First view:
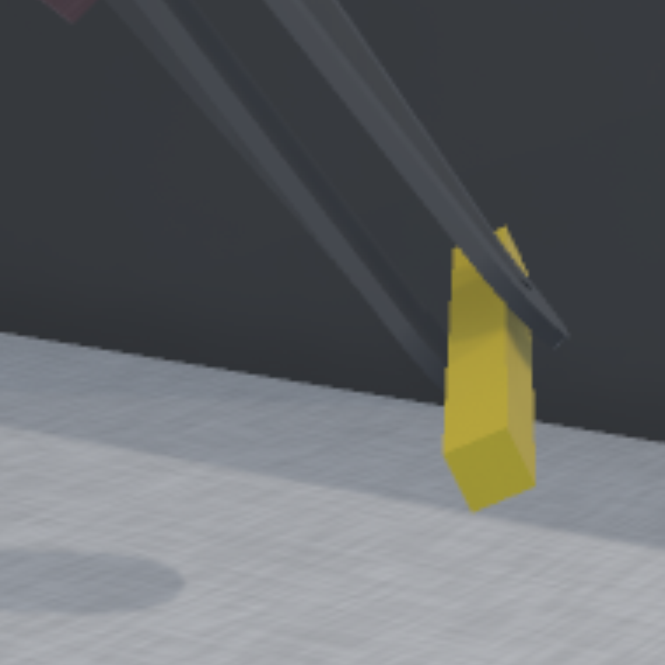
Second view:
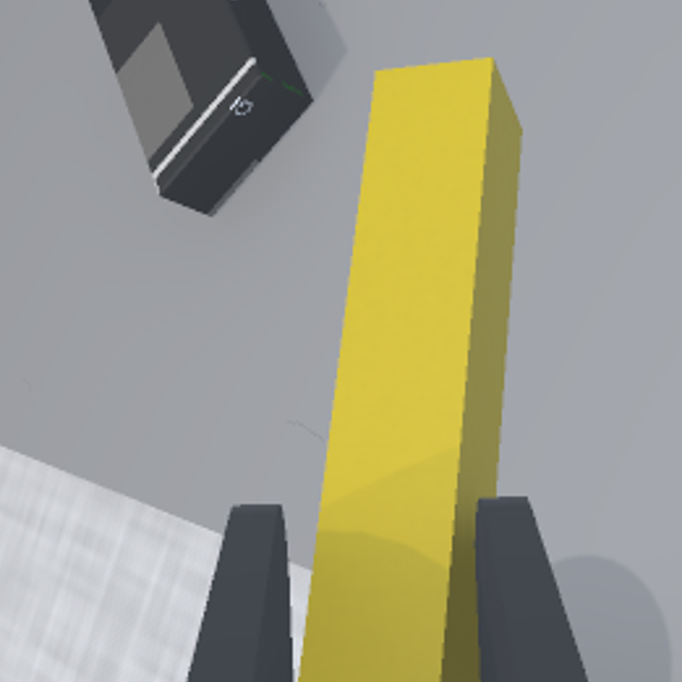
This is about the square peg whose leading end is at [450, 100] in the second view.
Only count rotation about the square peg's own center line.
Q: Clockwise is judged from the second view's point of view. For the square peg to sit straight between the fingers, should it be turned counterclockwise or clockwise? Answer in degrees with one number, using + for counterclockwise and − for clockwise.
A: -16.5
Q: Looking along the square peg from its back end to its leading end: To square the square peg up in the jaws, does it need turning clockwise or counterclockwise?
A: clockwise
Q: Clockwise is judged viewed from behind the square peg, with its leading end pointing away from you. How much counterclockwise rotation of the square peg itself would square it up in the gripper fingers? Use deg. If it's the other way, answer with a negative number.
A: -16.5
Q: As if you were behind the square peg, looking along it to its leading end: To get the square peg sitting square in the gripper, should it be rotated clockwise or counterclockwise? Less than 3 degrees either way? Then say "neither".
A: clockwise
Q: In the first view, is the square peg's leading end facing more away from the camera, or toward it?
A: toward
